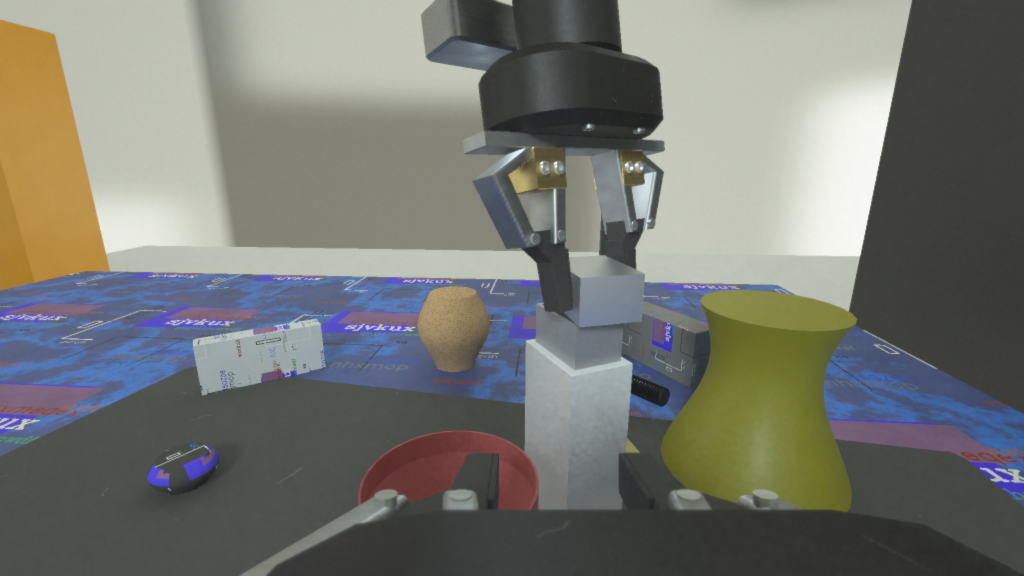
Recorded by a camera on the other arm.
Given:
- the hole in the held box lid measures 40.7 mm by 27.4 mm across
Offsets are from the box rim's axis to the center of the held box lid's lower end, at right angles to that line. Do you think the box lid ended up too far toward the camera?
Yes
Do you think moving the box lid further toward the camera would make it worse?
Yes
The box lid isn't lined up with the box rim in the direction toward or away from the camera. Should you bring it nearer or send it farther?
Farther
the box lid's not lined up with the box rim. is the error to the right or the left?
to the right
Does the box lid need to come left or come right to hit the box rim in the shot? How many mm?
Left, 7.0 mm
